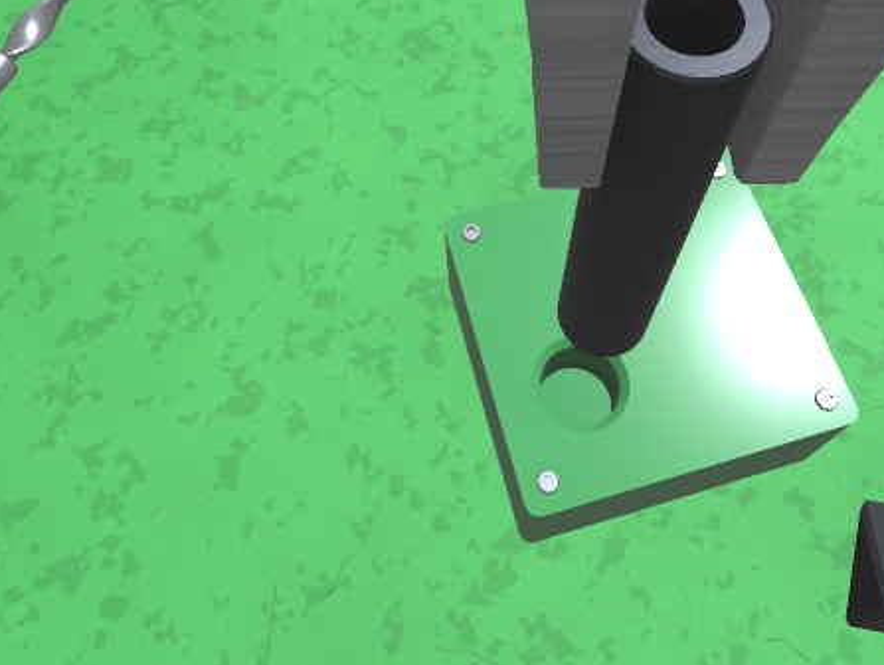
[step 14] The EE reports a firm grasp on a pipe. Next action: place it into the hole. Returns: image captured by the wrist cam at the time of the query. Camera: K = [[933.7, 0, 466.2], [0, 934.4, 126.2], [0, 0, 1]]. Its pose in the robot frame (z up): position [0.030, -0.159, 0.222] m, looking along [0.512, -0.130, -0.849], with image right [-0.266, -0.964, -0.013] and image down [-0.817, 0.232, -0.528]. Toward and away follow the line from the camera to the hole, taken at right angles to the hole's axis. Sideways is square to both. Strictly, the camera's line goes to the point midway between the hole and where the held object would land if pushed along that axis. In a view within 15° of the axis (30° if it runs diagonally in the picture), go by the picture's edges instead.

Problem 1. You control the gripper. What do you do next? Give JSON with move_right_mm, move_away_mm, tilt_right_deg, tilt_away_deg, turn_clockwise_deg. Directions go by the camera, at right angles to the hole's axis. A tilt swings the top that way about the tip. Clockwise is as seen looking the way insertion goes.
{"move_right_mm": -0.1, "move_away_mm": 0.5, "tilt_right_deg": 0, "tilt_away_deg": 0, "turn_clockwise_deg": 0}
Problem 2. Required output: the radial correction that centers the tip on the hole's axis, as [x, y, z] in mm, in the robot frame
[0.5, -0.2, 0.0]
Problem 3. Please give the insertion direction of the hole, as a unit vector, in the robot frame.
[0.00, 0.00, -1.00]
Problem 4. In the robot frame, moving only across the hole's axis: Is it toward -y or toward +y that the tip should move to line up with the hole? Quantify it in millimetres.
0 mm
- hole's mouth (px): (580, 383)
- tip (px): (602, 312)
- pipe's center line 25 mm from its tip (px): (622, 250)
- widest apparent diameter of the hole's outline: 83 px
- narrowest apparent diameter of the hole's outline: 78 px
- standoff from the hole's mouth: 41 mm
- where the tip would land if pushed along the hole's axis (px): (580, 385)
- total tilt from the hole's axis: 0°
